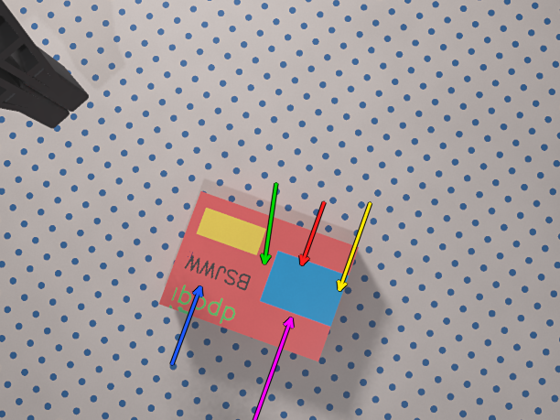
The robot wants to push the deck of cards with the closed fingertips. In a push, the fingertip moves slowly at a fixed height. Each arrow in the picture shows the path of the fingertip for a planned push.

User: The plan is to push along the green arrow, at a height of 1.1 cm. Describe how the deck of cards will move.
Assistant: It slides along with almost no turn.
